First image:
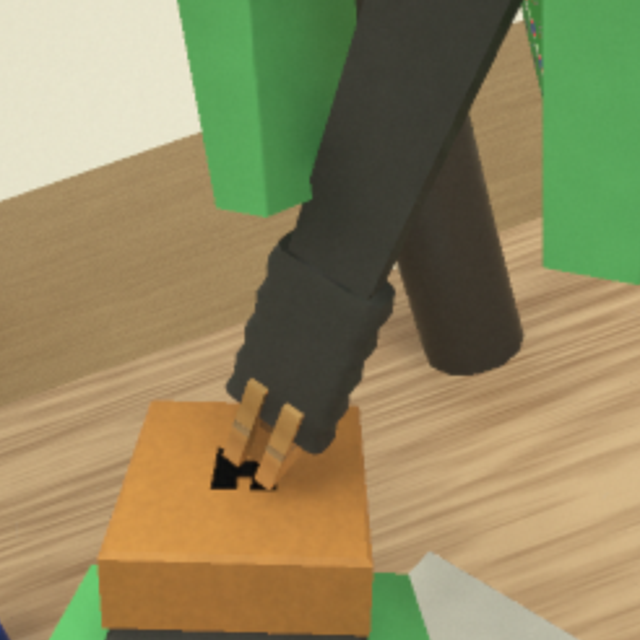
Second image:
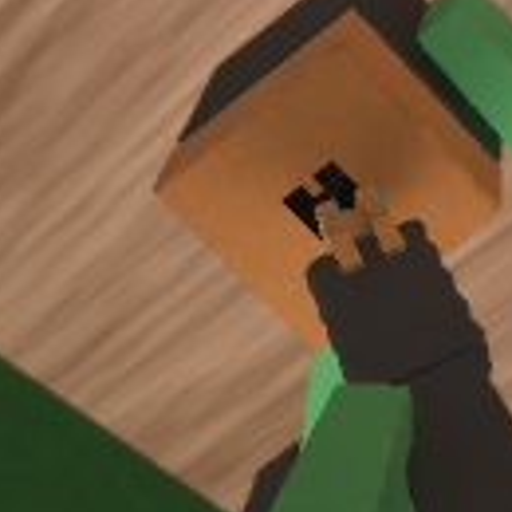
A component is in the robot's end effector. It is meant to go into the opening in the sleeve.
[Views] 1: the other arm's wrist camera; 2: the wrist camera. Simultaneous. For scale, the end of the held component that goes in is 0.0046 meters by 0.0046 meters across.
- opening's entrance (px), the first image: (246, 468)
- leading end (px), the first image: (262, 455)
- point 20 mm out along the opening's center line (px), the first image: (244, 238)
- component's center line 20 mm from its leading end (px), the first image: (337, 264)
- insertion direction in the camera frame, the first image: [-0.01, 0.95, 0.30]
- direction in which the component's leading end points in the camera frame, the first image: [-0.27, 0.81, 0.52]
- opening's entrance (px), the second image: (329, 203)
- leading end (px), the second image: (349, 218)
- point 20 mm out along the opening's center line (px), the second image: (284, 377)
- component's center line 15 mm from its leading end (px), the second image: (406, 339)
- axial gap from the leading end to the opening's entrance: 2.2 mm
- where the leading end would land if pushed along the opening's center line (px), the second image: (353, 203)
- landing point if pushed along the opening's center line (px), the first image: (262, 479)
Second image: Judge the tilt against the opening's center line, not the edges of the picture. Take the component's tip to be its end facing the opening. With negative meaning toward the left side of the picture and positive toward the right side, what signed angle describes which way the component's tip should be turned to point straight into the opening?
+21°
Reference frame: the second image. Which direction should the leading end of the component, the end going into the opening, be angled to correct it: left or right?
right
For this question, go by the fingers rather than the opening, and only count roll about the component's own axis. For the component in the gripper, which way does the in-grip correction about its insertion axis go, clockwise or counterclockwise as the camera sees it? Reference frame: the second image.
clockwise
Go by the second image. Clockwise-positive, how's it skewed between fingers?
-8°
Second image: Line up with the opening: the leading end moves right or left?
left
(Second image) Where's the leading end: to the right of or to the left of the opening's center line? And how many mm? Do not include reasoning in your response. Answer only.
right, 1.8 mm
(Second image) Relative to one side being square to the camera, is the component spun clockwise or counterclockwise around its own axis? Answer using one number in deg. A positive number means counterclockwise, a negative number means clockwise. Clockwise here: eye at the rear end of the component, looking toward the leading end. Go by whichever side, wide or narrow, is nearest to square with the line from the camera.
-10
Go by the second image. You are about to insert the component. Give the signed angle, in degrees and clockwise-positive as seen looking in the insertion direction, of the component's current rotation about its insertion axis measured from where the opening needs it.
+29°
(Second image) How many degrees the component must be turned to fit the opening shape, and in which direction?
29° counterclockwise
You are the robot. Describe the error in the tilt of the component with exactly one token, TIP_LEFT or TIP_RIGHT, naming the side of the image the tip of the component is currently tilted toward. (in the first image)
TIP_LEFT
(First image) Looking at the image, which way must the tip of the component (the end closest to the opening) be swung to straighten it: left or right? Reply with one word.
right
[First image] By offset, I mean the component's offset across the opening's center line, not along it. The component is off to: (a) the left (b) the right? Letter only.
b
